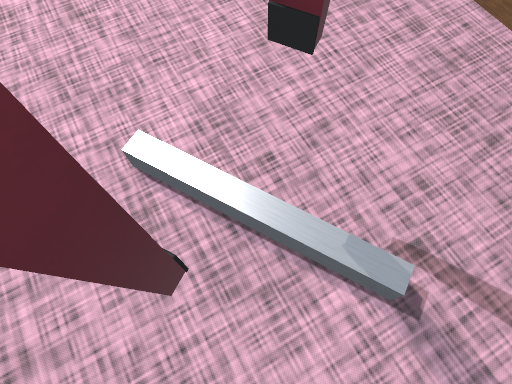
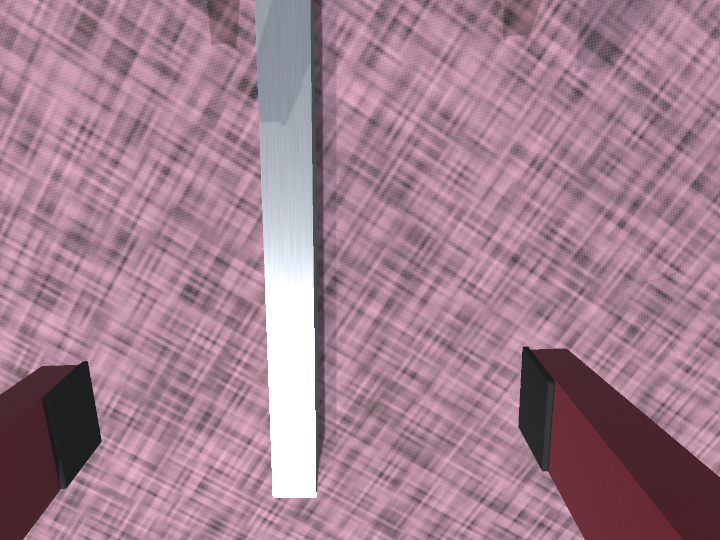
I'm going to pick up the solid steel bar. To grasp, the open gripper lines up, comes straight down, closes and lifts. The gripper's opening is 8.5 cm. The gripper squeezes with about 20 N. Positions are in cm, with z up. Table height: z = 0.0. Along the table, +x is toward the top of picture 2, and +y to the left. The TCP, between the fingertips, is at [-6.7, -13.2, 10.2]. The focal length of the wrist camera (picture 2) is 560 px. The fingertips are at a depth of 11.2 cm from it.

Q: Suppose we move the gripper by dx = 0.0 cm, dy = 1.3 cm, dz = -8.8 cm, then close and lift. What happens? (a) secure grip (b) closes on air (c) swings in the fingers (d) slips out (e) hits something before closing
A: a

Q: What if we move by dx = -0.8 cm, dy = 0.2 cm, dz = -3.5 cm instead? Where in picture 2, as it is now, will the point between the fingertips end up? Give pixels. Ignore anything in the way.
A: [312, 357]

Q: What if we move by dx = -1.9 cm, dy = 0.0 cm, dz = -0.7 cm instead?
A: [312, 456]

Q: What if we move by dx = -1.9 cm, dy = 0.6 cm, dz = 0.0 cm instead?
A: [282, 478]

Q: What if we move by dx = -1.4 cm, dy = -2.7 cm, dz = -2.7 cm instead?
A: [423, 391]

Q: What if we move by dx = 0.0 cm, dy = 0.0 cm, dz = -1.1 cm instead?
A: [312, 369]

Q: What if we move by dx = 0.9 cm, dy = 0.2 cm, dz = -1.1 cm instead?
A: [301, 333]
